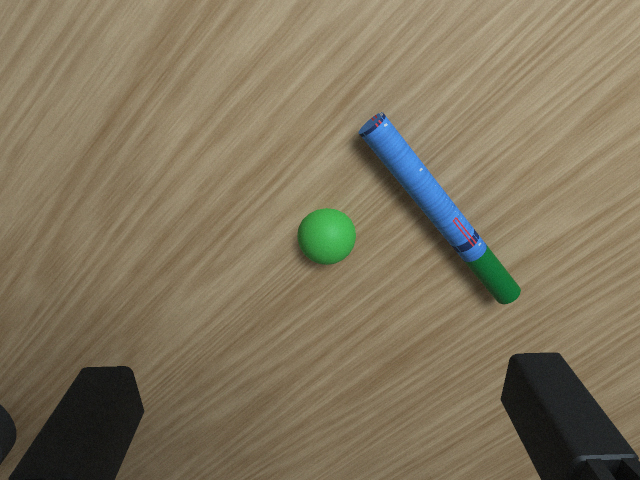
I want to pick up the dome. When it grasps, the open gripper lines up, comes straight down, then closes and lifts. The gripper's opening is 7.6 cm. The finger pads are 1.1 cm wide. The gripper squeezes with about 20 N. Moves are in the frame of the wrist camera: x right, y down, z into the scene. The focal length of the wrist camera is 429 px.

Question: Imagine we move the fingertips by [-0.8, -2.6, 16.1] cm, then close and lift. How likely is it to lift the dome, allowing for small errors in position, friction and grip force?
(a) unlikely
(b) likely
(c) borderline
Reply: c

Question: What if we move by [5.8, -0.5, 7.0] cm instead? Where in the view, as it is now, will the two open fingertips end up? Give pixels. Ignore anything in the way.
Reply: [374, 310] and [577, 304]

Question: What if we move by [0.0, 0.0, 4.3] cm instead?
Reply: [197, 341] and [444, 333]

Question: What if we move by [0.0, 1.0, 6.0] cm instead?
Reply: [212, 357] and [430, 350]

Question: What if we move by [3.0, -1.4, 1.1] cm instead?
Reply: [286, 314] and [609, 304]

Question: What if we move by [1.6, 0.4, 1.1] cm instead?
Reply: [226, 389] and [549, 379]

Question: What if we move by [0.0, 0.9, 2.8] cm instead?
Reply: [182, 387] and [460, 378]
